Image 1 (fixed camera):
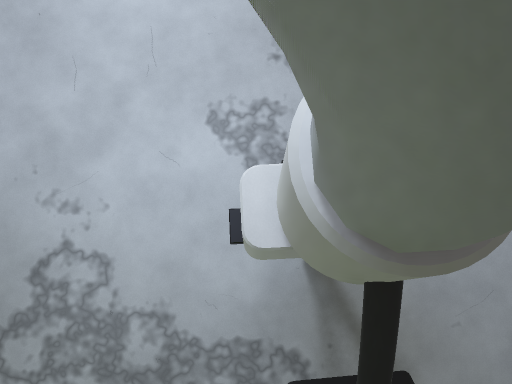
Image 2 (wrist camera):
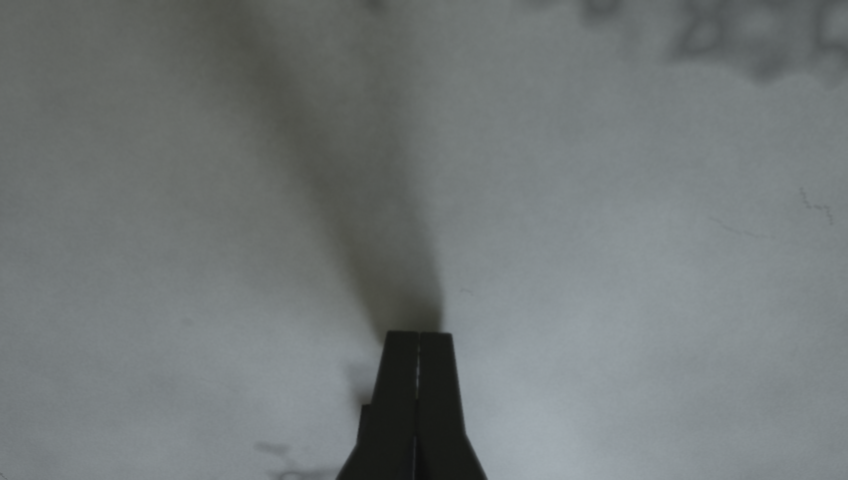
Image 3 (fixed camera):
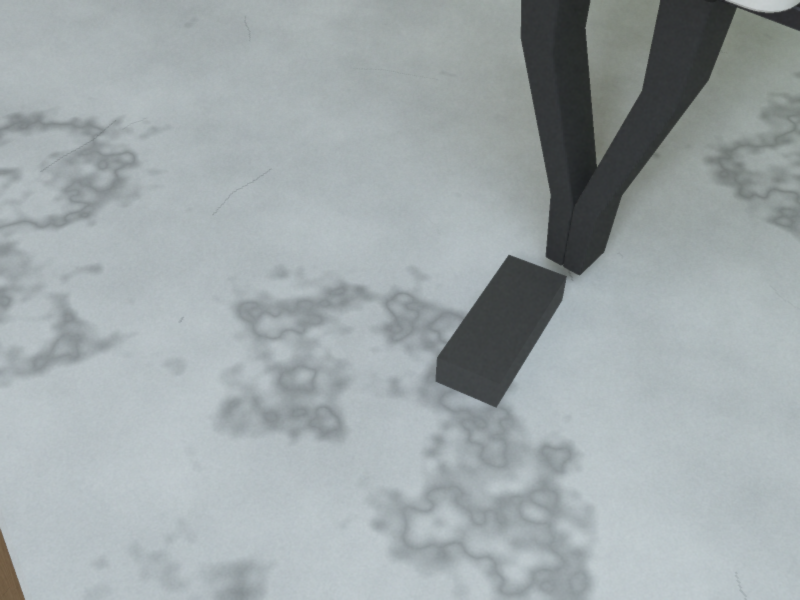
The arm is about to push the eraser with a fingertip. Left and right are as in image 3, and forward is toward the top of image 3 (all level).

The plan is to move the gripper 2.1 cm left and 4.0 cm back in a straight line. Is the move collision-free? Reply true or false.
false
